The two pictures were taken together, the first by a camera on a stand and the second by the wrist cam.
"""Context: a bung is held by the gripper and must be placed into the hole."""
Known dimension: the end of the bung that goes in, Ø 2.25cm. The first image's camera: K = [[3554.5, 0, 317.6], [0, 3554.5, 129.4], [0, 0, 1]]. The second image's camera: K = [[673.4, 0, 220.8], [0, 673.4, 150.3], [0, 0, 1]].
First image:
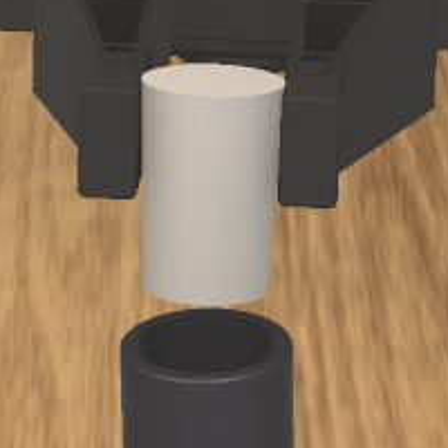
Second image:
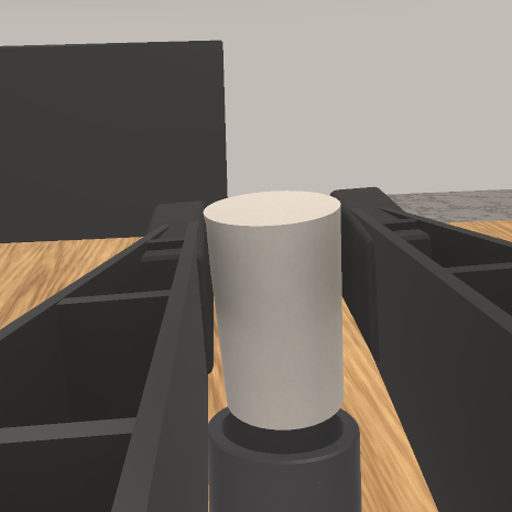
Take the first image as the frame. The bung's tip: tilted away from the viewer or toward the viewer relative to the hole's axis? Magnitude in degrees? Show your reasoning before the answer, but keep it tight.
Tip at [206, 287]
30 mm back along its center line: [212, 114]
If it were straight, that would be at [202, 121]
The difference has a component of 8.9 px away from the viewer
At about 2.22 px/mm, that's 8.9 / 2.22 = 4.0 mm
Its rear end leans asin(4.0 / 30) = 8° that way, so its tip points toward the viewer
=> Toward, 8°
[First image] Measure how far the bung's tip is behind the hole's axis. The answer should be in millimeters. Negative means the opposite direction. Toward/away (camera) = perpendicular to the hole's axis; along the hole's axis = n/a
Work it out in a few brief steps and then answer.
The first image: tip at [206, 287], hole at [206, 343]
The second image: tip at [284, 396], hole at [282, 424]
Let g be the gap along the axis, d the offset away from the first image's camera, and s the offset to the right in the first image
s ≈ 0.2 mm
In the first image it looks 9.4 mm out along the axis: 0.91 g + 0.43 d = 9.4
In the second image it looks 4.8 mm out along the axis: 0.92 g - 0.4 d - 0.06 s = 4.8
Solving: g = 7.7 mm, d = 5.6 mm
=> 5.6
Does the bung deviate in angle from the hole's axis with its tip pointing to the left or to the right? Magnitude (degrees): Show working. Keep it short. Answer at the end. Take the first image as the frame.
Tip at [206, 287]
30 mm back along its center line: [212, 114]
If it were straight, that would be at [202, 121]
The difference has a component of 10.1 px to the right
At about 6.04 px/mm, that's 10.1 / 6.04 = 1.7 mm
Its rear end leans asin(1.7 / 30) = 3° that way, so its tip points to the left
=> Left, 3°
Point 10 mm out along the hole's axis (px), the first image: [204, 288]
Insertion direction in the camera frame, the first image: [0.01, 0.93, 0.37]
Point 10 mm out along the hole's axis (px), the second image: [280, 373]
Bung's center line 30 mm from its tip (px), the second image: [273, 238]
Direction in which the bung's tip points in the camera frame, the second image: [0.08, 0.98, 0.16]
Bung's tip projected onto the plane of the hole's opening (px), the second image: [285, 438]
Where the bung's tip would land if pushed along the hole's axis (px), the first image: [207, 328]
